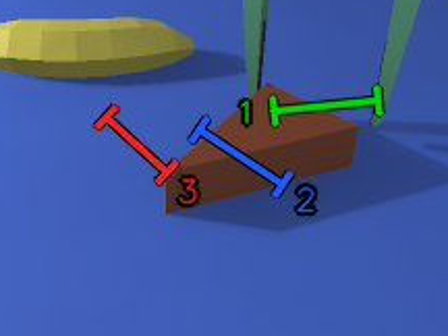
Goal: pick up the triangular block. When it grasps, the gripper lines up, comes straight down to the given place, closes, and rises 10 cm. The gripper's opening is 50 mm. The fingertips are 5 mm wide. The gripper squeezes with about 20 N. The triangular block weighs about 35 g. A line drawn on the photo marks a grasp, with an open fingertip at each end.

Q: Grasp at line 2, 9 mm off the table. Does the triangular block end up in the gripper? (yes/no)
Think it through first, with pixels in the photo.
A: Open fingertips: [199, 129] and [282, 184]
Way in: clear.
The fingers overlap it by 11 mm from their tips.
Width at the pads: 25 mm
Once gripped, the pads press on it about 15° from head-on.
Weight: about 35 g
Center of mass: [265, 144], 14 mm horizontally from the middle of where it's gripped
The pads can hold that.
Answer: yes
